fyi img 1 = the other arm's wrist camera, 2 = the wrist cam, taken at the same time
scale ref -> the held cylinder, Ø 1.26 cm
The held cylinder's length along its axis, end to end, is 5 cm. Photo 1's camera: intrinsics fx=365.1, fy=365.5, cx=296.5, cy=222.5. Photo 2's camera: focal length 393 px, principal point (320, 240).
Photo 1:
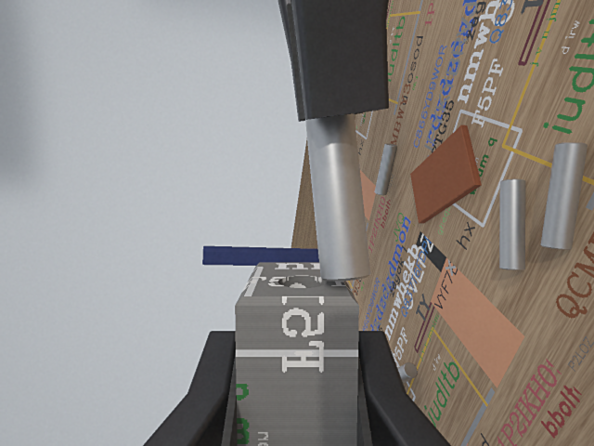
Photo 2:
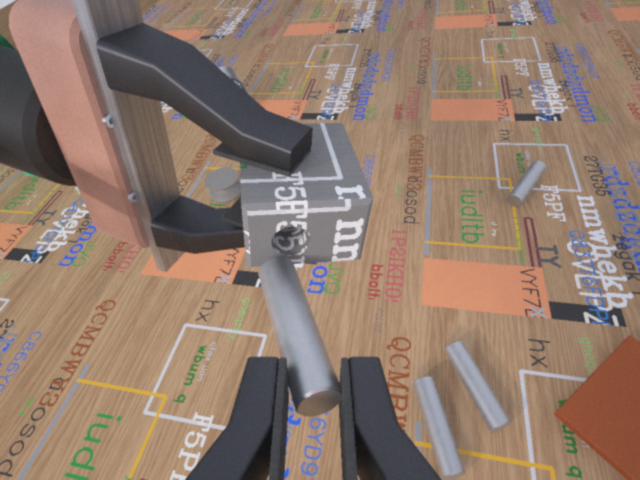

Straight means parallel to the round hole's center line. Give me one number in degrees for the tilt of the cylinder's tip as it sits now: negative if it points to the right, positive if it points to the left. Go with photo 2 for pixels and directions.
+8°
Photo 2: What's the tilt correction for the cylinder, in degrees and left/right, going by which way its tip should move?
8° right
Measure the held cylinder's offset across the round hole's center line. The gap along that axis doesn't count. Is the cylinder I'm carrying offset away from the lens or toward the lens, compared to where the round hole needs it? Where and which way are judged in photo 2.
It's offset away from the lens.
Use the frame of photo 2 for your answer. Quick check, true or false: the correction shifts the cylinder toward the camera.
True
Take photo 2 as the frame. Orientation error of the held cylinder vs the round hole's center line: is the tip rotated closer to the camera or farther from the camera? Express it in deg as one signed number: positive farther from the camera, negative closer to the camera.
+5
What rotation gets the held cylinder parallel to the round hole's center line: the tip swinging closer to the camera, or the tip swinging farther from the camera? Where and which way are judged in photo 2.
closer
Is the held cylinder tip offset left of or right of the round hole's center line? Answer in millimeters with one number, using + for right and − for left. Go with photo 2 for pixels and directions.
-6
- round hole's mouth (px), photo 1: (302, 281)
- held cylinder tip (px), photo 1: (345, 277)
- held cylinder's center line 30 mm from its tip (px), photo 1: (333, 160)
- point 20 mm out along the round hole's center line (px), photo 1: (302, 206)
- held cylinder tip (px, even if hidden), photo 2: (276, 269)
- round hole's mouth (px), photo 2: (291, 241)
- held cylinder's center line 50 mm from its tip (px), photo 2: (320, 403)
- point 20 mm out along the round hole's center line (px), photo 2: (298, 288)
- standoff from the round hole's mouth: 2 mm
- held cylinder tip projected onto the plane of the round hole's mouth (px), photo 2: (276, 265)
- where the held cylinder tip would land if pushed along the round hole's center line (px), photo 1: (345, 286)
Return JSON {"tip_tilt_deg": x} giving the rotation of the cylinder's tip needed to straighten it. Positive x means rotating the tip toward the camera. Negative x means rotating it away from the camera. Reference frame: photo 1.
{"tip_tilt_deg": -7}
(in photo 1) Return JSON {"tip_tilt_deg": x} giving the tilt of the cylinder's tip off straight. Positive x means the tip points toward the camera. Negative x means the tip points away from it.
{"tip_tilt_deg": 7}
